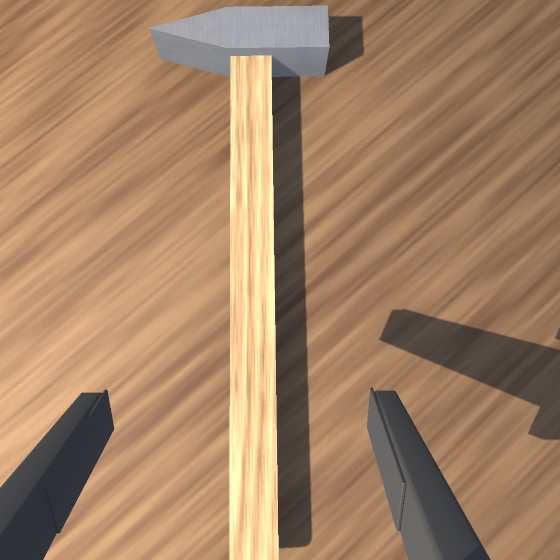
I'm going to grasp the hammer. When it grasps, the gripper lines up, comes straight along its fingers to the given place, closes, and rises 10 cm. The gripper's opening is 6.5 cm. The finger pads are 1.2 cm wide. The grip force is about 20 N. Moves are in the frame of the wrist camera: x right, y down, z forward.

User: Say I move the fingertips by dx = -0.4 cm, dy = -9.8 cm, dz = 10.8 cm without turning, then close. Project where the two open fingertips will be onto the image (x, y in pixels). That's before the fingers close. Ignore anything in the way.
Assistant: [188, 151] and [316, 150]

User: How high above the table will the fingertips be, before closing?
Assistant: 1.2 cm

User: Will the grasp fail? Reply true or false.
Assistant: false

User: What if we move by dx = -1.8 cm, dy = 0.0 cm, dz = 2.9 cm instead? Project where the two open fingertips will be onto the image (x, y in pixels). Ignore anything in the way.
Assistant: [90, 382] and [293, 380]

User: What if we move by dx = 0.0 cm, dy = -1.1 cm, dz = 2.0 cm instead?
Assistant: [137, 351] and [354, 349]

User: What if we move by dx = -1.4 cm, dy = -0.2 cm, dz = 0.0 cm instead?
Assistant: [55, 402] and [312, 400]

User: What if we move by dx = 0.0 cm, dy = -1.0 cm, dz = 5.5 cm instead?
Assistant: [168, 338] and [338, 337]

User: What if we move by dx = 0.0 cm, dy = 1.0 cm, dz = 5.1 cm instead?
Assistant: [165, 395] and [339, 394]

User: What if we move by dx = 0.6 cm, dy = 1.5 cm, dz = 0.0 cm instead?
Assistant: [133, 469] and [390, 468]
